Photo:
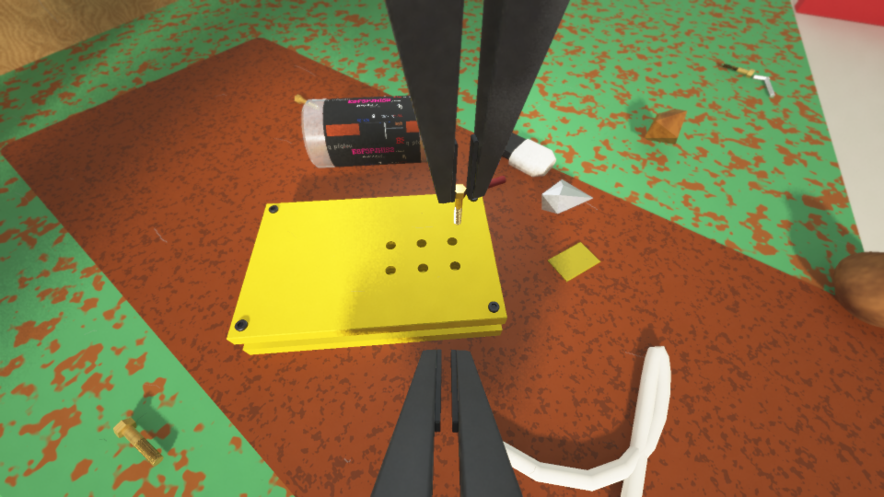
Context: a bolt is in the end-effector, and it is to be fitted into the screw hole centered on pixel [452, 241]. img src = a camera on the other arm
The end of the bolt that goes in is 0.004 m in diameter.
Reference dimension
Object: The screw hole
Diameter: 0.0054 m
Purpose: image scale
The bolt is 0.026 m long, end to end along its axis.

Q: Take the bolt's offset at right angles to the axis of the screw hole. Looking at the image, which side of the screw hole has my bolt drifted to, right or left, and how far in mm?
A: Right, 2 mm

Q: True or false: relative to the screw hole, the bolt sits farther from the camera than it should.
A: True
